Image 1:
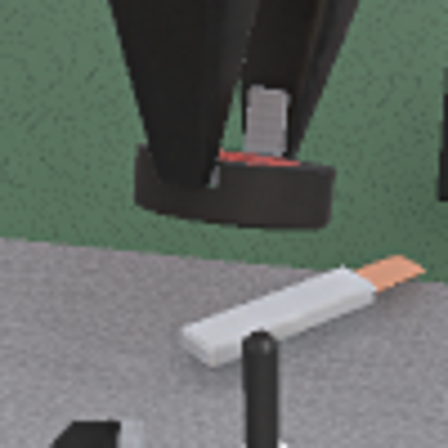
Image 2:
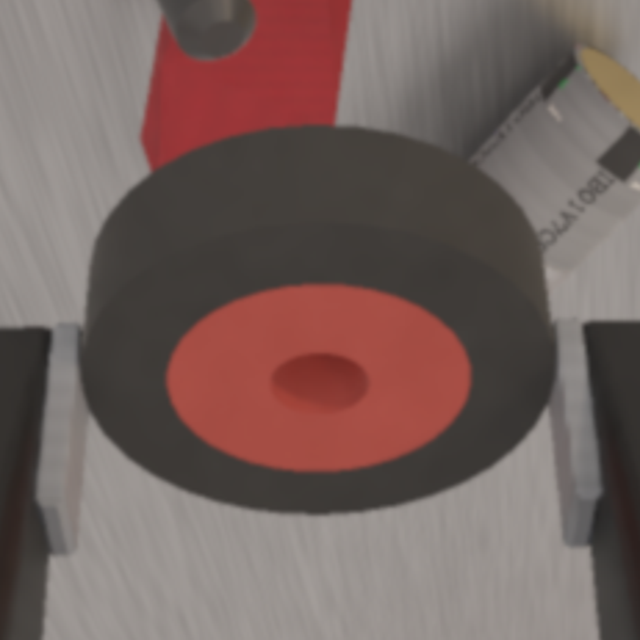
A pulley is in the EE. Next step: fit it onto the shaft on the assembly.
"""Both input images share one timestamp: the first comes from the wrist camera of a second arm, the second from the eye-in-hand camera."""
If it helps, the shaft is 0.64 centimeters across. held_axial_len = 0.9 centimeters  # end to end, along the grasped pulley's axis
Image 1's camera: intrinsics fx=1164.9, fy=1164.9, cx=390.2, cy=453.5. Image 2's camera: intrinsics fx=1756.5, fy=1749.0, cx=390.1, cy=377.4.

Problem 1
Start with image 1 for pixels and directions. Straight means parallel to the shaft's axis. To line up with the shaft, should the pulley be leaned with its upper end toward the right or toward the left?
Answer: Its upper end should be leaned toward the left.

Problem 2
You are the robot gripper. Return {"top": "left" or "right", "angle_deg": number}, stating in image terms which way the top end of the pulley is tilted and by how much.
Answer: {"top": "right", "angle_deg": 6.6}

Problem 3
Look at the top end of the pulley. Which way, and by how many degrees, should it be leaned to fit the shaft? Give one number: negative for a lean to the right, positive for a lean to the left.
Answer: +6.6°

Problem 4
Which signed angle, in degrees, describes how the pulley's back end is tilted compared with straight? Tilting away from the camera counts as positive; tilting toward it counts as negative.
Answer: +18.9°

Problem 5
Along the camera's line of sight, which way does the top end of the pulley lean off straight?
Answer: Away from the camera

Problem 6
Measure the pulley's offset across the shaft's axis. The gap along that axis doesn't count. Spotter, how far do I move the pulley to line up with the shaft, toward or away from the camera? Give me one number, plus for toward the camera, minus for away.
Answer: +1.9 mm

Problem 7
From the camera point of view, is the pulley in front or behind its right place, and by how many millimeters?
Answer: Behind, 1.9 mm

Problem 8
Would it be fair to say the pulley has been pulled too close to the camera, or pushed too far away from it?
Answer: pushed

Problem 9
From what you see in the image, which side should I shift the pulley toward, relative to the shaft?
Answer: The right
